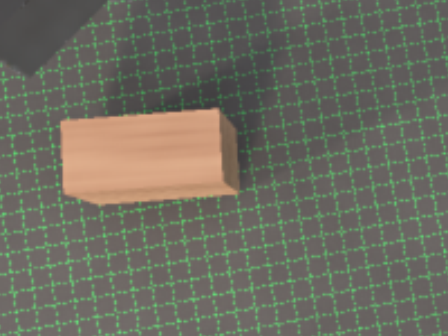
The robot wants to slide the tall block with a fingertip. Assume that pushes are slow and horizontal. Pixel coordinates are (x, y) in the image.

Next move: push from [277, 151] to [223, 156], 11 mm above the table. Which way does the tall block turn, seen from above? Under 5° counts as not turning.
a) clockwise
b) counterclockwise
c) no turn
c
